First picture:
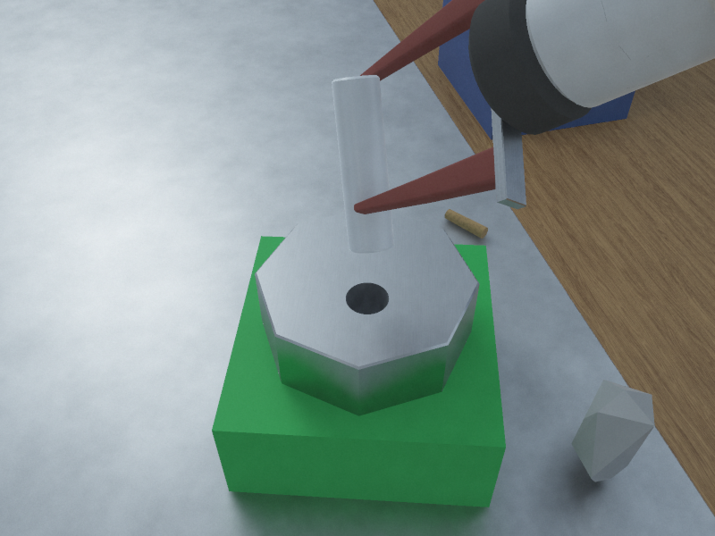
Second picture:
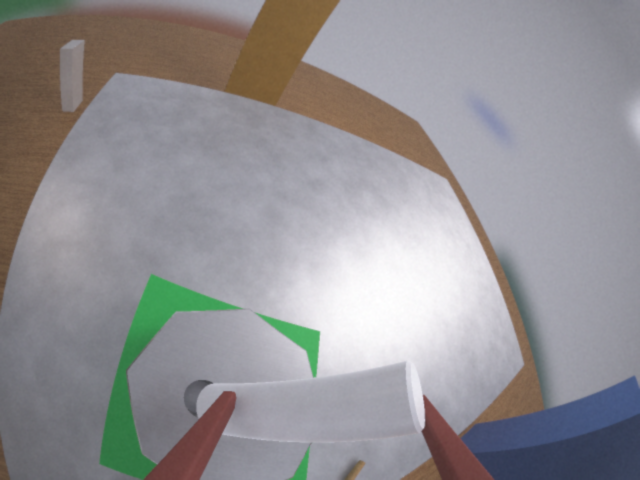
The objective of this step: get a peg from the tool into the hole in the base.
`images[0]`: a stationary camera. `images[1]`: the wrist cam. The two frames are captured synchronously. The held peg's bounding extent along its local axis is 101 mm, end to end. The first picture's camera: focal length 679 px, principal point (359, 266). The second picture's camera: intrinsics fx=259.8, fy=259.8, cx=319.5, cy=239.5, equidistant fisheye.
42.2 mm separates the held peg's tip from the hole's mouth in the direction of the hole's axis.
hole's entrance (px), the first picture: (367, 298)
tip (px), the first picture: (371, 248)
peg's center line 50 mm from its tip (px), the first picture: (363, 166)
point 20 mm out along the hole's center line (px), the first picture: (367, 276)
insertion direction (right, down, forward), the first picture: [0.00, 0.71, 0.70]
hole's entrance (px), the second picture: (204, 399)
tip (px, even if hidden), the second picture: (215, 408)
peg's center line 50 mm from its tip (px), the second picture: (294, 411)
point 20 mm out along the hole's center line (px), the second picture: (207, 401)
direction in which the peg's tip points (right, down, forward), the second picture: [-0.88, 0.33, 0.33]
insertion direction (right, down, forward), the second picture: [-0.50, 0.50, 0.70]
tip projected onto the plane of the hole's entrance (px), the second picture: (206, 403)
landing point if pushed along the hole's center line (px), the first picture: (371, 296)
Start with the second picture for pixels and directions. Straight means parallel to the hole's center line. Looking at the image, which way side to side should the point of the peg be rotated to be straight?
Right
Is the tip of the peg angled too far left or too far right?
Too far left
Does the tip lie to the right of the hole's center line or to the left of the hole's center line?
right
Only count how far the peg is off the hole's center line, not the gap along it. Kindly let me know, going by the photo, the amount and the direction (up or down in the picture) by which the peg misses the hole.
Down, 2.6 mm
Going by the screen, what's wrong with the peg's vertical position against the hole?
It's low
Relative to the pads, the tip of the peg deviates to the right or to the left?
left
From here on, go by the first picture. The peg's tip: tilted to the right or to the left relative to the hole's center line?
right
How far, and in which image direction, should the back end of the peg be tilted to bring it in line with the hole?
6° to the right
